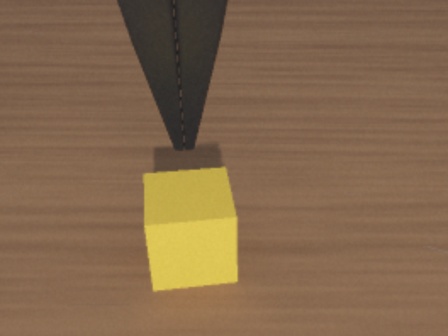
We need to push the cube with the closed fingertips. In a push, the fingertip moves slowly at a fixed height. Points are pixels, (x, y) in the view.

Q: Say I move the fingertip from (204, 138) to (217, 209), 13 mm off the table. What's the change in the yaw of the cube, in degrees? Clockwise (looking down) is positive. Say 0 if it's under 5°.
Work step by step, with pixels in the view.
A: In the view, it goes mostly down.
The center of mass is at (190, 227).
The push's line passes right of the center of mass.
Pushing down, right of the center of mass, turns it clockwise.
Answer: 21
